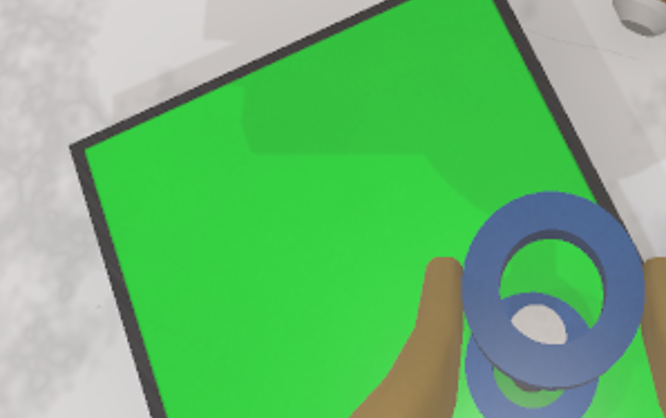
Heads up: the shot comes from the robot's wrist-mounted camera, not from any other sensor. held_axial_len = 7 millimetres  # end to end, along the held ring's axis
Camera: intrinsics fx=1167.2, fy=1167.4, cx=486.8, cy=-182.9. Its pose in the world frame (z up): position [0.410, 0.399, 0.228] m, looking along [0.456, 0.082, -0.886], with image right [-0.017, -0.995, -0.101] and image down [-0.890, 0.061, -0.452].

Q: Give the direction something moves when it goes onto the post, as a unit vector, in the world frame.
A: [-0.04, 0.08, -1.00]
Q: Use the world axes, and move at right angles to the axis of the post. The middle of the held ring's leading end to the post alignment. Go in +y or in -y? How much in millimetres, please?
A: +y, 1.7 mm
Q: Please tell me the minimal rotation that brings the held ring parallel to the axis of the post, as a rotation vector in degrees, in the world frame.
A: [0, 0, 0]
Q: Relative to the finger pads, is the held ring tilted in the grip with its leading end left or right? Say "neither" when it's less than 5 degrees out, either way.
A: neither
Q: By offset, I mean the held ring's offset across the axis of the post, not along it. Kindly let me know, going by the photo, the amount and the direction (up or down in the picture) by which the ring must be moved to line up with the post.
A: Down, 3.9 mm
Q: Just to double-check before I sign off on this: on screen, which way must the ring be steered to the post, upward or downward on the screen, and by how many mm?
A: Downward, 3.9 mm
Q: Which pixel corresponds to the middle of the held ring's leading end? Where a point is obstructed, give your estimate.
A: (551, 293)
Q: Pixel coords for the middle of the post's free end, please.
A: (536, 336)
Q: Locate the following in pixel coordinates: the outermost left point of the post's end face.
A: (507, 336)
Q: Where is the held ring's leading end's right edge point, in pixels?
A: (639, 293)
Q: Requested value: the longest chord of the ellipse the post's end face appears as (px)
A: 64 px
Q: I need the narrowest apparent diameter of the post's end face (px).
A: 58 px
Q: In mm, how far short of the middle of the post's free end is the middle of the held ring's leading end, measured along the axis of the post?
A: Hard to tell when looking along the axis: about 1 to 18 mm. A side view would help.
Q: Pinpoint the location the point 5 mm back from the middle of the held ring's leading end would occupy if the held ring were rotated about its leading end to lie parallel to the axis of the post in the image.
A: (552, 287)
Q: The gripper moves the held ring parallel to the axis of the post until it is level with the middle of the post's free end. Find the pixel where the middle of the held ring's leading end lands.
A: (549, 302)
